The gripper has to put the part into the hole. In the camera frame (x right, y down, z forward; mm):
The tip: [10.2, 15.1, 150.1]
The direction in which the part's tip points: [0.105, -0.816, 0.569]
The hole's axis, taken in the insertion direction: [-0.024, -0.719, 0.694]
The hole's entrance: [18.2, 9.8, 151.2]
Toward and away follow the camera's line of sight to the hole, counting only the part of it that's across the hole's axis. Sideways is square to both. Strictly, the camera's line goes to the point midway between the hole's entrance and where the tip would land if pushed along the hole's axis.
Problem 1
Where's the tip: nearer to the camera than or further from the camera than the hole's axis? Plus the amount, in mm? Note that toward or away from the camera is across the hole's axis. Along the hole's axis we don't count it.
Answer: further, 2 mm
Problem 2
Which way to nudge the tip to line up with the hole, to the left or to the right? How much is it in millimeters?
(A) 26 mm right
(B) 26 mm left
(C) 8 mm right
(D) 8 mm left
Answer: C
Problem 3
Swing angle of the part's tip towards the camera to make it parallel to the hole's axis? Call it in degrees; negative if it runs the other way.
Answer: -8.0
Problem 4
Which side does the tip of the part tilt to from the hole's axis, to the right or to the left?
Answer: right
